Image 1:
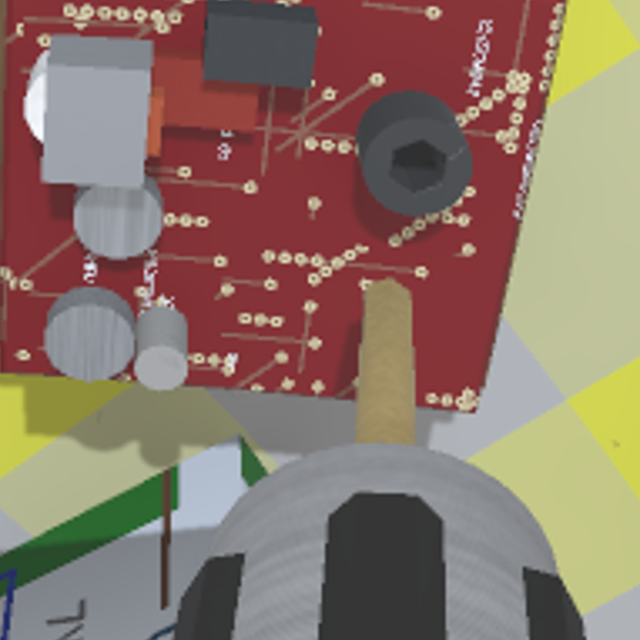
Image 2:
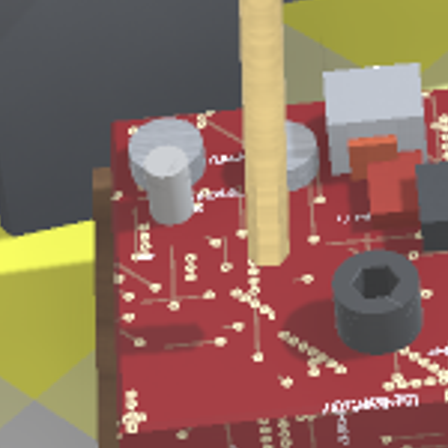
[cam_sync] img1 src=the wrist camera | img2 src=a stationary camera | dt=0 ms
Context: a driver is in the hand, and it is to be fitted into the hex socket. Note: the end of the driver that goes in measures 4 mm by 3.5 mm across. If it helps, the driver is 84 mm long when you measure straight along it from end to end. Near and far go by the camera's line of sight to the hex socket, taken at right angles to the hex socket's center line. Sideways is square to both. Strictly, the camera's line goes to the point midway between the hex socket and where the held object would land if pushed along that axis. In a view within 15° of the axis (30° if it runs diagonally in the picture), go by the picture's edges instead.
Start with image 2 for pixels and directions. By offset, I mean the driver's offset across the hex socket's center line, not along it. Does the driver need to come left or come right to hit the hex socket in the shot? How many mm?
Right, 10.0 mm
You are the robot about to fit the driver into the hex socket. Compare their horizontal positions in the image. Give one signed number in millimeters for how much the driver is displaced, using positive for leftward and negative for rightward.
+10.0 mm
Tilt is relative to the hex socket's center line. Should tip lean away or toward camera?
away
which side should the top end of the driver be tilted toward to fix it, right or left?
left
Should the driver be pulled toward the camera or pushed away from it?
pulled
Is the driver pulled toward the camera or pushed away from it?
pushed
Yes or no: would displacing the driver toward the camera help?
Yes
